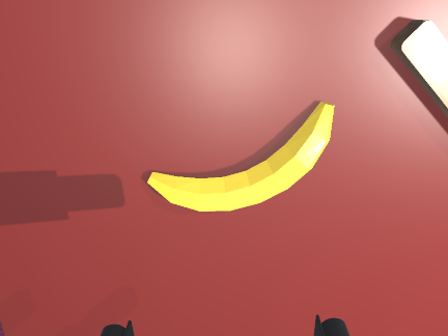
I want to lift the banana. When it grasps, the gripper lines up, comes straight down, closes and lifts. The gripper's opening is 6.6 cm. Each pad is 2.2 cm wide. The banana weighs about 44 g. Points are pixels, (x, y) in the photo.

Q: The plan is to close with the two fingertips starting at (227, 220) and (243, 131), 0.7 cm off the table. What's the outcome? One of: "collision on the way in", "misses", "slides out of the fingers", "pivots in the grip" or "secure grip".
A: secure grip
